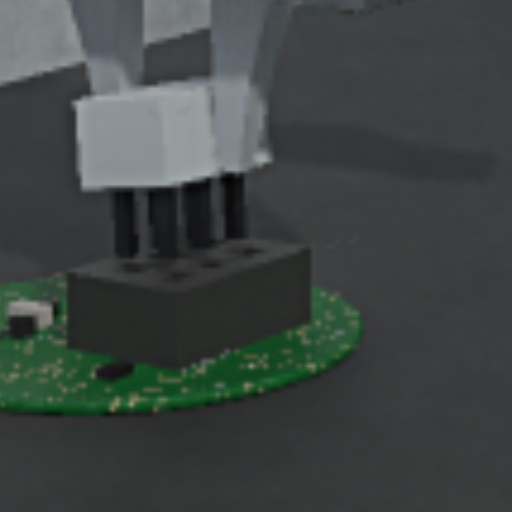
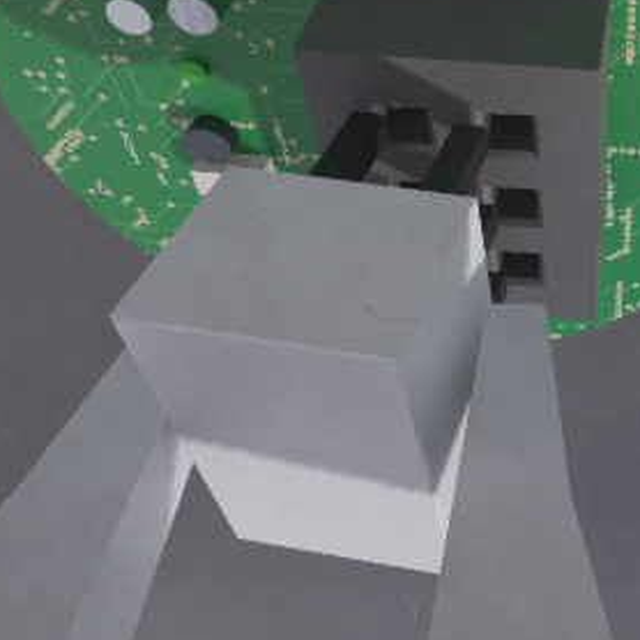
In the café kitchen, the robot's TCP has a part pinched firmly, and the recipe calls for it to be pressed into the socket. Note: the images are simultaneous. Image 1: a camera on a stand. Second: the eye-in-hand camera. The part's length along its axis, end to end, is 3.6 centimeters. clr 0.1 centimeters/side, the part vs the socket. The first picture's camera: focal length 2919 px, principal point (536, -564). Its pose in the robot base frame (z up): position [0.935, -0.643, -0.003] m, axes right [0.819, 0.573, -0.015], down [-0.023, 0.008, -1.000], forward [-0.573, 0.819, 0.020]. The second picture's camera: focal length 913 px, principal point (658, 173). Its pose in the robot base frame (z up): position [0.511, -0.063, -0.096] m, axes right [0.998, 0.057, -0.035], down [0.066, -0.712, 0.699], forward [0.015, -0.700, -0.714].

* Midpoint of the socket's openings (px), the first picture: (189, 259)
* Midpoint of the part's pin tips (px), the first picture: (182, 247)
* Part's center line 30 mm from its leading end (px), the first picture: (172, 113)
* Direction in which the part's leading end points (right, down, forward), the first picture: [0.09, 0.99, -0.14]
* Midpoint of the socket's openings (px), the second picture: (465, 204)
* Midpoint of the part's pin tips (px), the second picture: (436, 207)
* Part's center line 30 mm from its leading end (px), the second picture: (330, 414)
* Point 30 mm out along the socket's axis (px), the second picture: (410, 418)
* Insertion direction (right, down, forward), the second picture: [0.04, -0.70, 0.71]
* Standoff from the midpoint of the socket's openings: 1.9 mm
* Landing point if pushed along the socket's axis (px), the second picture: (439, 196)
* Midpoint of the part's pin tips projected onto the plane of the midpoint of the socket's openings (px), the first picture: (182, 256)
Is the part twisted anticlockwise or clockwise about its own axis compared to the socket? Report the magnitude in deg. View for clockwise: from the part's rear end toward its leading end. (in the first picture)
Anticlockwise, 3 degrees
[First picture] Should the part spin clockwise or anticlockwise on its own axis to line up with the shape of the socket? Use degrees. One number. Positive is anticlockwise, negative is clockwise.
-3
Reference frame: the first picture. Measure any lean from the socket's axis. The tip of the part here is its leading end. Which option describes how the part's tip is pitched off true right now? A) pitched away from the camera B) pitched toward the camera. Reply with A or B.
B
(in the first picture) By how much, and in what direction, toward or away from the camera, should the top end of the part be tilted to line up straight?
7° toward the camera
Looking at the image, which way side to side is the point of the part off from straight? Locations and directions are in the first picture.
Right
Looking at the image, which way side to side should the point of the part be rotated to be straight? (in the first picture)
Left
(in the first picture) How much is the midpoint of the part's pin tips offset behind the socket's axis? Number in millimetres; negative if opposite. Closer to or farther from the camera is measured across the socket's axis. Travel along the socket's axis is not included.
+2.9
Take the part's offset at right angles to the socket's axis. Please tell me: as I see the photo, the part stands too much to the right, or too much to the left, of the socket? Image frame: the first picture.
Too much to the left
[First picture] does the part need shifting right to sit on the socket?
yes
